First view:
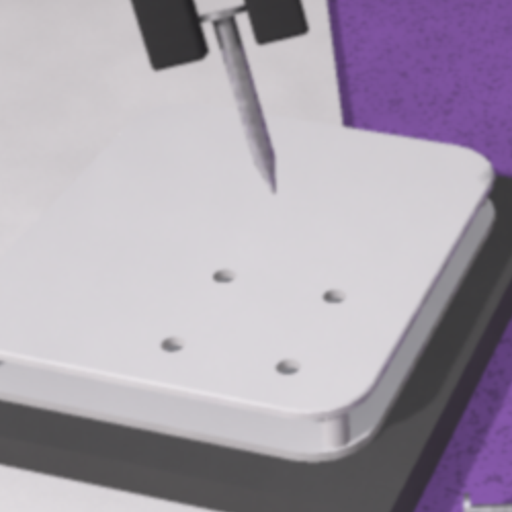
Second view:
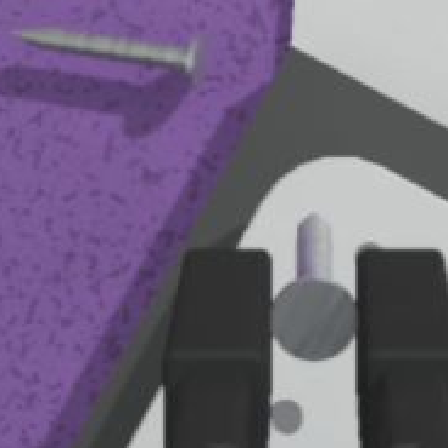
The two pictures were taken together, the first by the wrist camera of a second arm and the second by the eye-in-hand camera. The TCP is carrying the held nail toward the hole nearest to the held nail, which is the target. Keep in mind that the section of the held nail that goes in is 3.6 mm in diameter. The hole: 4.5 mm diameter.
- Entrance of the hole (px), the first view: x=288, y=366
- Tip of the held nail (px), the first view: x=274, y=193
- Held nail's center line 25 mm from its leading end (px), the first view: x=227, y=33
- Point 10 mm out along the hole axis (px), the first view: x=282, y=321
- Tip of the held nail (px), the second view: x=314, y=214
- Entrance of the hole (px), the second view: x=370, y=259
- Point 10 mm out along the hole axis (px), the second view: x=359, y=255
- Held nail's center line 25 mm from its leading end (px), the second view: x=314, y=306
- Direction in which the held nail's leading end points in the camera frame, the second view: [0.00, -0.20, 0.98]
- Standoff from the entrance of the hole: 37.0 mm
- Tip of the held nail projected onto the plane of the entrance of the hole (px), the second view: x=361, y=235
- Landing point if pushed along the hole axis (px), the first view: x=296, y=376
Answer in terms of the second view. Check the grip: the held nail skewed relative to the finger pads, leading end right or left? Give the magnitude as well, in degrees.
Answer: 0.0 degrees
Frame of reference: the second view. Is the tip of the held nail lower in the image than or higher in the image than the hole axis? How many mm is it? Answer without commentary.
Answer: Higher, 3.1 mm
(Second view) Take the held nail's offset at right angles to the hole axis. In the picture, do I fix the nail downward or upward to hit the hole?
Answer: Fix it downward in the picture.
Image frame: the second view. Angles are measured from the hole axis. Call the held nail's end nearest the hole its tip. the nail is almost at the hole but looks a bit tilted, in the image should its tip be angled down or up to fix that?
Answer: its tip should be angled down.
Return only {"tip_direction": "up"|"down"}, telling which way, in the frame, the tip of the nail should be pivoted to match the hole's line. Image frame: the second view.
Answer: {"tip_direction": "down"}
